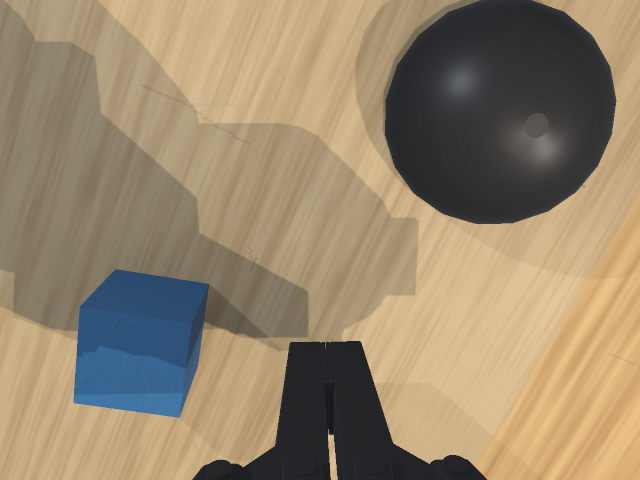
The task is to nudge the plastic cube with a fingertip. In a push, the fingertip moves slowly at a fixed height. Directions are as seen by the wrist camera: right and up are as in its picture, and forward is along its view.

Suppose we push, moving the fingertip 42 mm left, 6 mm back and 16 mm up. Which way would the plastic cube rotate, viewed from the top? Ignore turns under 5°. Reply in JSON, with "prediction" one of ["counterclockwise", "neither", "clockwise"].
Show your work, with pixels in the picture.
The push goes from (325, 365) to (170, 311).
In the picture, it goes mostly left.
The center of mass is at (145, 339). Projected to the push's height, it's at (142, 345).
The push's line passes above the center of mass.
Pushing left, above the center of mass, turns it counterclockwise.
Answer: {"prediction": "counterclockwise"}
